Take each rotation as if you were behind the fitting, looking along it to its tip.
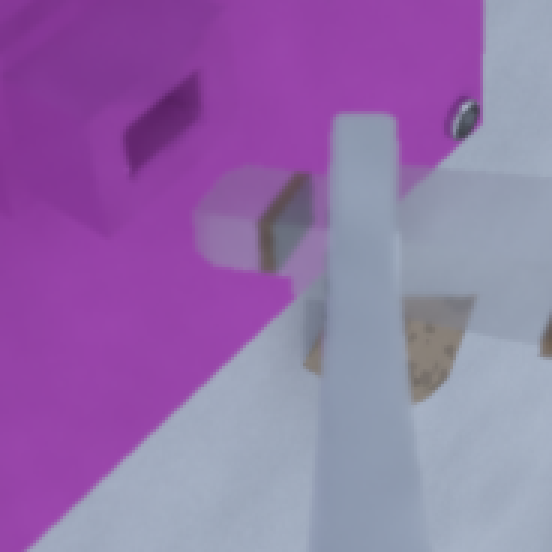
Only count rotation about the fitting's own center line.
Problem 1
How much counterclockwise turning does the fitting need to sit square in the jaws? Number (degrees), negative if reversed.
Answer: +11
